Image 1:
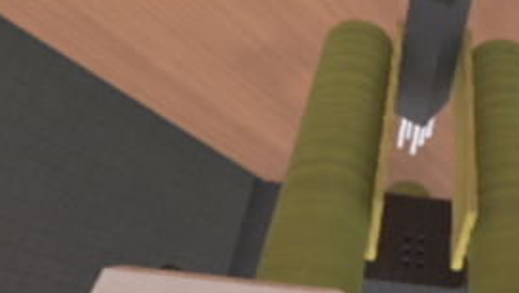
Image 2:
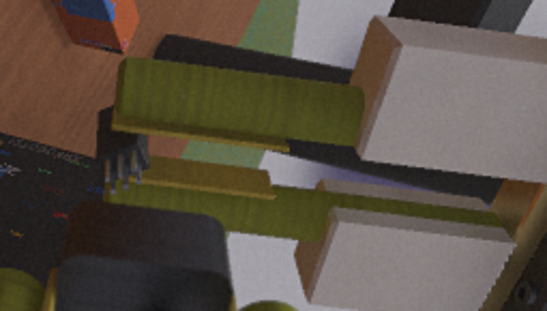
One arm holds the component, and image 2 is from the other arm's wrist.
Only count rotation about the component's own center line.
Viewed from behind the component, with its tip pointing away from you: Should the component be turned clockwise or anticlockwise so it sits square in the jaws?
Anticlockwise
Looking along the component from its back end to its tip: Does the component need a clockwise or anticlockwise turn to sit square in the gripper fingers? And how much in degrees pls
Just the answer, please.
29 degrees anticlockwise
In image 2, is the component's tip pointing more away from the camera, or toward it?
Toward
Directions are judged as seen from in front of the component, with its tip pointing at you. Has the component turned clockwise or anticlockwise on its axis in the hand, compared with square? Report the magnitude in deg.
29 degrees anticlockwise
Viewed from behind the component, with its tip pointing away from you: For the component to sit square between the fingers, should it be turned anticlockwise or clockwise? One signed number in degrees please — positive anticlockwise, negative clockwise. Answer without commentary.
+29
